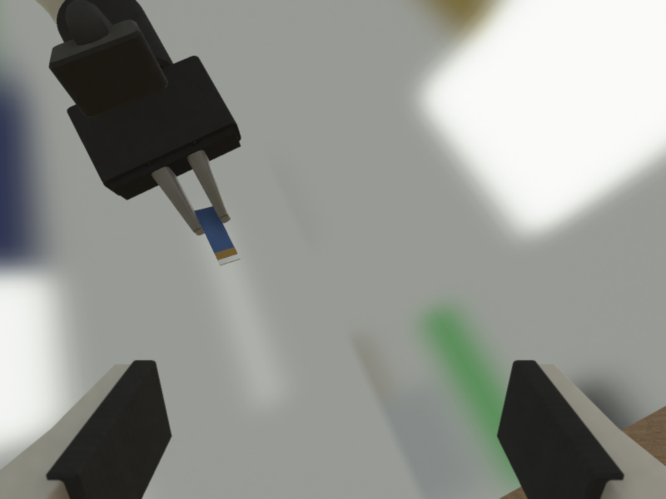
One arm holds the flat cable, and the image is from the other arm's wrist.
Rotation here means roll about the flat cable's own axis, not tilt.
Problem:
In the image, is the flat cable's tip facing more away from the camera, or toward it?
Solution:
toward
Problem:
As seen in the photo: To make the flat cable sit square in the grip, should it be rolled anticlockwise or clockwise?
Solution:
anticlockwise
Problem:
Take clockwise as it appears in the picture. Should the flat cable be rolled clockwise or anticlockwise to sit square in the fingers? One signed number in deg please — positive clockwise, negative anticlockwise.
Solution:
-20
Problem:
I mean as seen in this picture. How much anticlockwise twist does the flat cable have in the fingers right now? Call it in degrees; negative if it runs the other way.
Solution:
-20
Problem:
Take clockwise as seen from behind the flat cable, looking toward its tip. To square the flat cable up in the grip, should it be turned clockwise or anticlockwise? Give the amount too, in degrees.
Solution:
clockwise, 20 degrees
